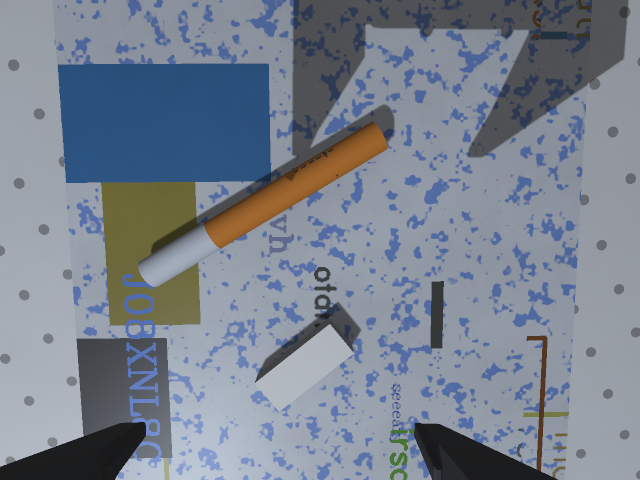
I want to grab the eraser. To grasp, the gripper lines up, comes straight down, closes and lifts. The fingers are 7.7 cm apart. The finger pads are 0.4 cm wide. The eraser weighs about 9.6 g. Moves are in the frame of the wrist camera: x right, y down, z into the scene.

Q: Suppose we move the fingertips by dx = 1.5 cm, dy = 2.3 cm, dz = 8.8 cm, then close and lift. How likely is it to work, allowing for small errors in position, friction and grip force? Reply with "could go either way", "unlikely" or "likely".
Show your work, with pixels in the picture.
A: Open fingertips: (253, 388) and (401, 389)
Their height above the table: 1.7 cm
Way in: clear.
Between the pads: nothing. They close 0.5 cm short of it.
Answer: unlikely
